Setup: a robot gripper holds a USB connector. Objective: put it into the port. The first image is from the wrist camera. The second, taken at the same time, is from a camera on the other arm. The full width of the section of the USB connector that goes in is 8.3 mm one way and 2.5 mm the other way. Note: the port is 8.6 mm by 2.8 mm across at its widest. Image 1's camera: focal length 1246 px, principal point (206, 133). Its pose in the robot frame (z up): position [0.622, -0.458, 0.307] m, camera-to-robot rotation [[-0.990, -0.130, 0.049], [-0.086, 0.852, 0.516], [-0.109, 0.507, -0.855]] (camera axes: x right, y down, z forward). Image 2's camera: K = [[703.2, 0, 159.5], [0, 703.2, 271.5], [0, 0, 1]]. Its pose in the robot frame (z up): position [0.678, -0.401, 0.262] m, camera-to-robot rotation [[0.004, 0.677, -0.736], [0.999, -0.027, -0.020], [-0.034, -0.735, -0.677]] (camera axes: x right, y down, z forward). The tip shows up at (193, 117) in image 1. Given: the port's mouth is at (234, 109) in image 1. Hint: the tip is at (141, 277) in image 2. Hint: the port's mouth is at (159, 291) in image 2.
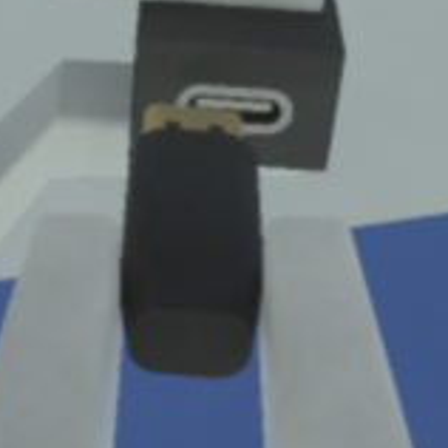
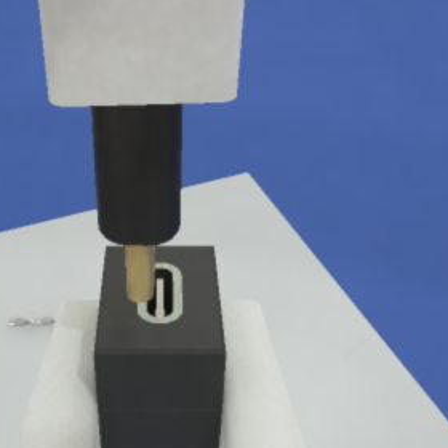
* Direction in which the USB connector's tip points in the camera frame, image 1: [0.00, -0.55, 0.84]
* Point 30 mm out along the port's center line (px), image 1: (243, 339)
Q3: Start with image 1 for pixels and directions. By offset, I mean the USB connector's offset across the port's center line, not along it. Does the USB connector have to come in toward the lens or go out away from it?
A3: out
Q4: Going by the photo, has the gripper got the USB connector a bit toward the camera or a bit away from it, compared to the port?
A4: A bit toward the camera, 2.2 mm.
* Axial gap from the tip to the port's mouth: 4.7 mm
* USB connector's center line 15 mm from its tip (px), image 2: (139, 135)
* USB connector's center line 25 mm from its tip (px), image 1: (190, 313)
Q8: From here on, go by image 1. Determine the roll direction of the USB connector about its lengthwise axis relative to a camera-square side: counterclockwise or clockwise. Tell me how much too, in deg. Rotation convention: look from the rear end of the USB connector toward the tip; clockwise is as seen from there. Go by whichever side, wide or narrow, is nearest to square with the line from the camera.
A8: Clockwise, 5.5 degrees
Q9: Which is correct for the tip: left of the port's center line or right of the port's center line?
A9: Left
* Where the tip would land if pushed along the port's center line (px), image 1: (193, 89)
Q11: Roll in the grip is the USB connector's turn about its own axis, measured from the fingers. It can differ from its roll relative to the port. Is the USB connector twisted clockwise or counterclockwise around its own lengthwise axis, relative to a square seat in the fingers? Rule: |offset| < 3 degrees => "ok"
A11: Clockwise
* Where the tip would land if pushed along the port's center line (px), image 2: (142, 314)
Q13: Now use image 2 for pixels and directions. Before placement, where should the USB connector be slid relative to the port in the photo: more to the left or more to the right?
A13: It should be slid more to the right.
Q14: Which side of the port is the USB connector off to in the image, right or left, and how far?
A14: Left, 1.8 mm
